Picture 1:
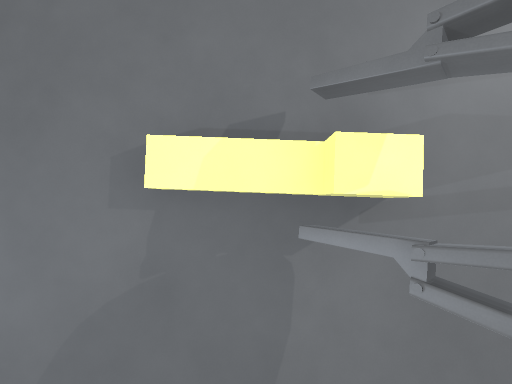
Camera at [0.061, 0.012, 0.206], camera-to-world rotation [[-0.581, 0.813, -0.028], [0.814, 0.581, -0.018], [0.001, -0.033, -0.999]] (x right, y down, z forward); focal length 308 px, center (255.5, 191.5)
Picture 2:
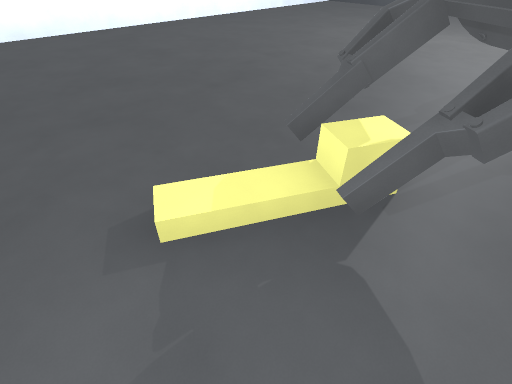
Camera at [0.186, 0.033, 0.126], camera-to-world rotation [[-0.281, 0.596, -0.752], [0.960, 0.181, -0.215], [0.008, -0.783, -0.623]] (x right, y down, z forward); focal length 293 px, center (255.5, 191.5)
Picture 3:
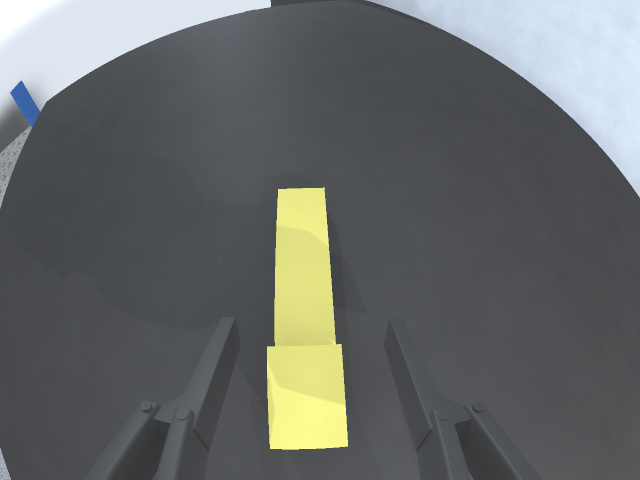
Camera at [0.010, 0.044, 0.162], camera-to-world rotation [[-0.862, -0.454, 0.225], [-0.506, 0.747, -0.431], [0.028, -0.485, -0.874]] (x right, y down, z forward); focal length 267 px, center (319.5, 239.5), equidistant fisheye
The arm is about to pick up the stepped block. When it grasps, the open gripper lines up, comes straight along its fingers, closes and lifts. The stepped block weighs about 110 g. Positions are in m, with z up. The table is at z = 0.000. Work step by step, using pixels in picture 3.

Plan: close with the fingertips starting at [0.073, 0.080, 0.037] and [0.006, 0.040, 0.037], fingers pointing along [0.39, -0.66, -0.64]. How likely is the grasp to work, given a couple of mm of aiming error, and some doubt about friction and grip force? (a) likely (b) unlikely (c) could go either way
Open fingertips: [164, 359] and [322, 372]
Their height above the table: 0.037 m
Way in: a finger hits the stepped block at [339, 419].
Answer: b
